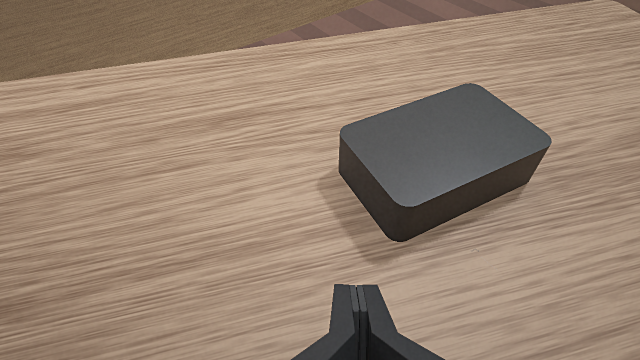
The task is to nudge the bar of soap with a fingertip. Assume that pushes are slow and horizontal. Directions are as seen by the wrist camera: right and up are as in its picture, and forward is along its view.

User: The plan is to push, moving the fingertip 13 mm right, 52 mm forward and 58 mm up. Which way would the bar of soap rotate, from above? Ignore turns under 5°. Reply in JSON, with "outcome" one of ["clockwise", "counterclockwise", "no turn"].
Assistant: {"outcome": "clockwise"}
